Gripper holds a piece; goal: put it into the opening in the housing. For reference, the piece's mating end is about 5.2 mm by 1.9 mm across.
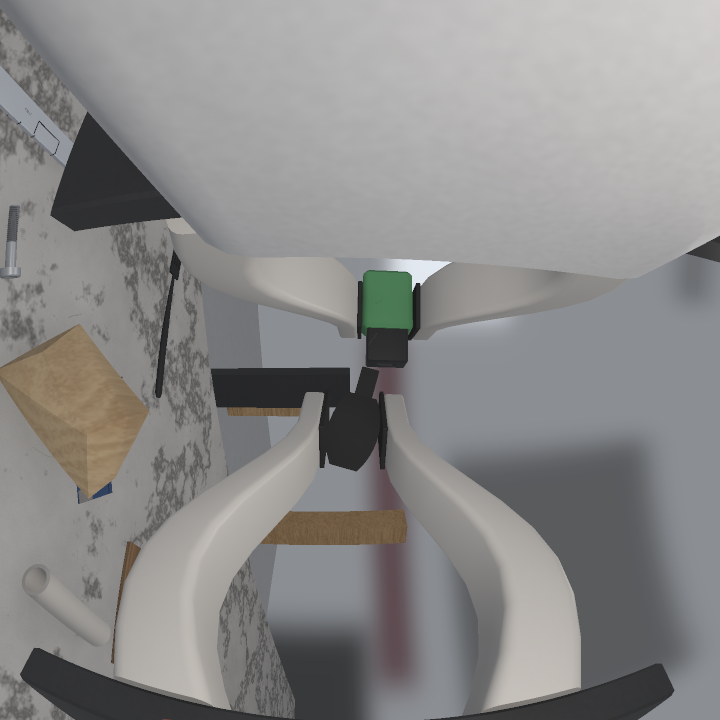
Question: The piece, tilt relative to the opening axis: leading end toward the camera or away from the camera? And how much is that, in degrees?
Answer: 4° away

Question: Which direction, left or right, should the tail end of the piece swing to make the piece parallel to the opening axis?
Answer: right

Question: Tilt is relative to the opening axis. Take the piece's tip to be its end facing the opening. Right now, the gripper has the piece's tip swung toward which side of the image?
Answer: Right
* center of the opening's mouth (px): (386, 364)
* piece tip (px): (370, 369)
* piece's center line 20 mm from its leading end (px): (352, 434)
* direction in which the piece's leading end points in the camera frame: [0.27, -0.93, 0.27]
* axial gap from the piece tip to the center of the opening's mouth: 1 mm
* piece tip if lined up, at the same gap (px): (386, 368)
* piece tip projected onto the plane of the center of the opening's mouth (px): (370, 365)
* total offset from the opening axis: 5 mm
